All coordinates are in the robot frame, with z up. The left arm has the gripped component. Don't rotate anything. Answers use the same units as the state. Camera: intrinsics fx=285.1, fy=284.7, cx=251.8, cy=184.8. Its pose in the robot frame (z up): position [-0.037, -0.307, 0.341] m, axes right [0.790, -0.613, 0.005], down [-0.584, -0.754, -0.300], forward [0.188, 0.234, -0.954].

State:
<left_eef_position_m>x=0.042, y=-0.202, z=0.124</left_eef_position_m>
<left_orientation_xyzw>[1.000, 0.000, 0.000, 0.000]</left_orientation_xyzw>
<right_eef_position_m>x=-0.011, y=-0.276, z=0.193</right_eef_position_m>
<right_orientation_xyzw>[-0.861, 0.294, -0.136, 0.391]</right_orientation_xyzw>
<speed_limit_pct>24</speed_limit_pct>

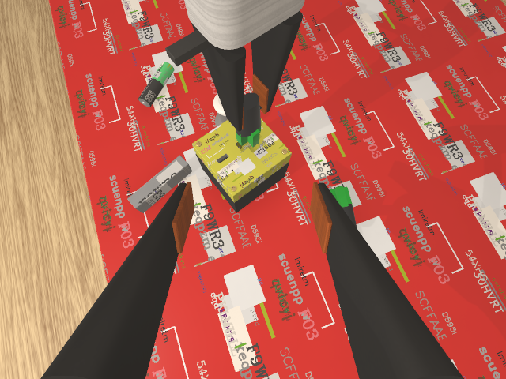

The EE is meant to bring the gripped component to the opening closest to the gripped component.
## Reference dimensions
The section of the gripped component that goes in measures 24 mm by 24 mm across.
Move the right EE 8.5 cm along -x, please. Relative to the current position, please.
x=-0.085, y=0.000, z=0.000
